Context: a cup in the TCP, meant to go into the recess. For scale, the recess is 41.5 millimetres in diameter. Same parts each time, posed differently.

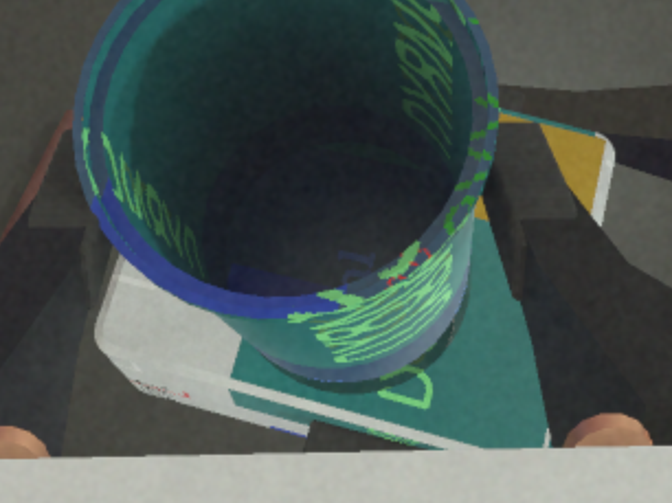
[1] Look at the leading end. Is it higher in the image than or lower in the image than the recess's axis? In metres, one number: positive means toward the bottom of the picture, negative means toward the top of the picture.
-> 0.0047
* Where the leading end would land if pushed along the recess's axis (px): (338, 299)
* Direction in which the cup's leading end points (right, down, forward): [0.12, 0.32, 0.94]

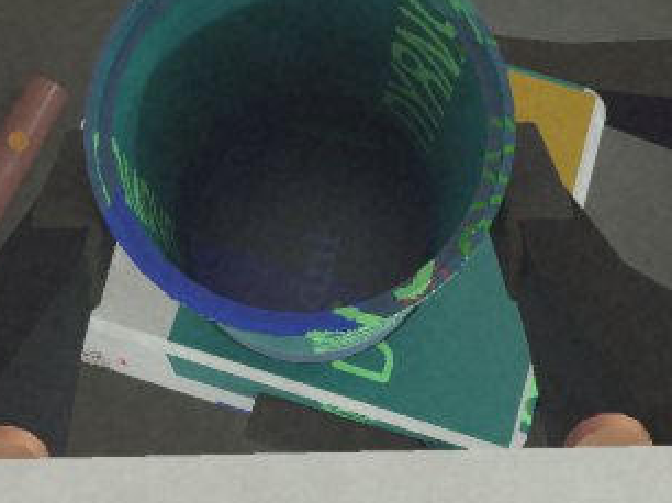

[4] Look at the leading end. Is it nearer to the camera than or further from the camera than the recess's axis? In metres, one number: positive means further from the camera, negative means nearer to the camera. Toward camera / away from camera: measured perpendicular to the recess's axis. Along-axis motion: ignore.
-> -0.0030
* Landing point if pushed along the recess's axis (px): (307, 248)
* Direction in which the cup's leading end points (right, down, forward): [0.01, 0.25, 0.97]

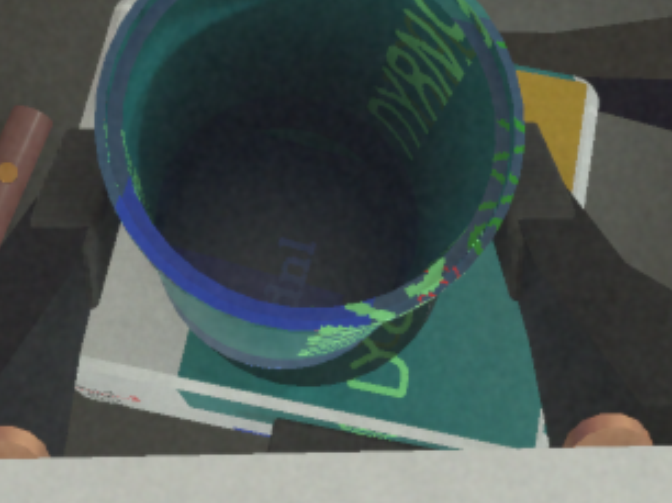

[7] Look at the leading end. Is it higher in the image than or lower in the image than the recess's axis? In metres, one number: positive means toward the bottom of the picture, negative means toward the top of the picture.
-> 0.0003
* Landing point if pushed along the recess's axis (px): (283, 250)
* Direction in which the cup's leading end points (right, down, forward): [-0.08, 0.27, 0.96]

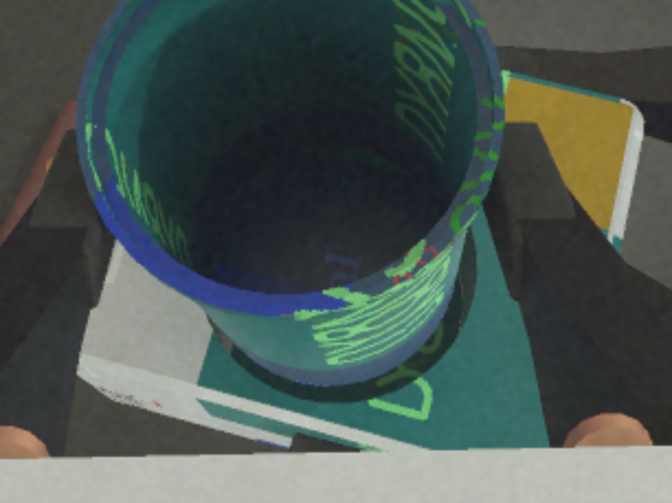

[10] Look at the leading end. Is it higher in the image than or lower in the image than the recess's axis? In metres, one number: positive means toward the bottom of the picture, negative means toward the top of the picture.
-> -0.0001
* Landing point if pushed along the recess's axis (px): (330, 261)
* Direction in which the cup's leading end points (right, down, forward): [0.08, 0.33, 0.94]

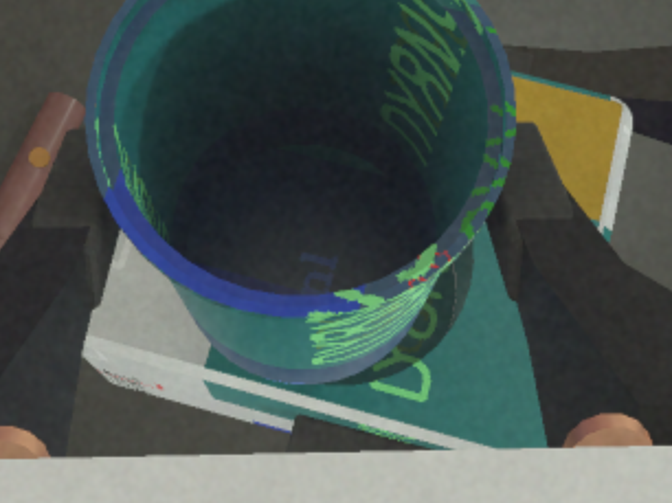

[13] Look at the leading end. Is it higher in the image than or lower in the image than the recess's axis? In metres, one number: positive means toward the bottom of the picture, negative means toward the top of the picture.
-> 0.0032
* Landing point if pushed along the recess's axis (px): (305, 270)
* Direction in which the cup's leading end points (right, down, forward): [-0.01, 0.32, 0.95]

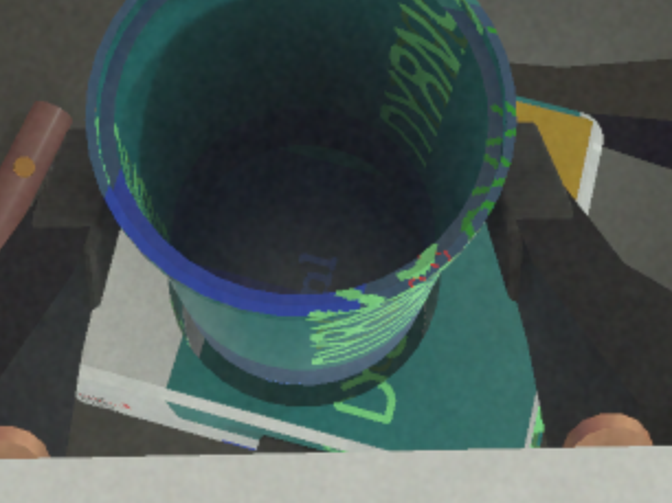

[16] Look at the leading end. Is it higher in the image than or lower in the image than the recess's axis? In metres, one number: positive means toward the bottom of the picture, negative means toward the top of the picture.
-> 0.0000
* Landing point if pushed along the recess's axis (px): (304, 269)
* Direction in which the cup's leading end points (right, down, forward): [-0.01, 0.33, 0.94]

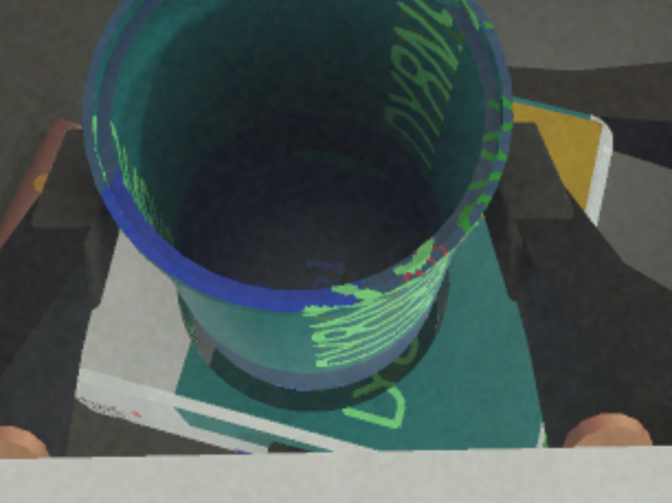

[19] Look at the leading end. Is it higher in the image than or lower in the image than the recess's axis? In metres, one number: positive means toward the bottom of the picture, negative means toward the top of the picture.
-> 0.0000
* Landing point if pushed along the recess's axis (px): (312, 274)
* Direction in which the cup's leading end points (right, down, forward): [0.02, 0.34, 0.94]

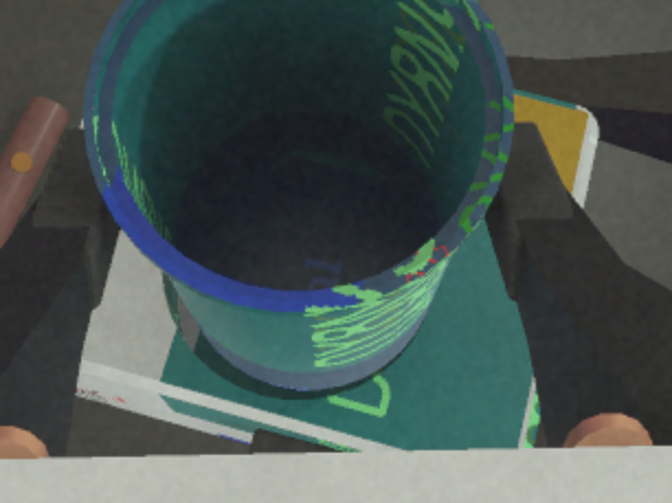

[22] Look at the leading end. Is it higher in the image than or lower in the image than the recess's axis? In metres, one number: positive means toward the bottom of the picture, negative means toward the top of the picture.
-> 0.0016
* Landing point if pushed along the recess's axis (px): (309, 272)
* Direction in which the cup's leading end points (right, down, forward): [0.01, 0.34, 0.94]
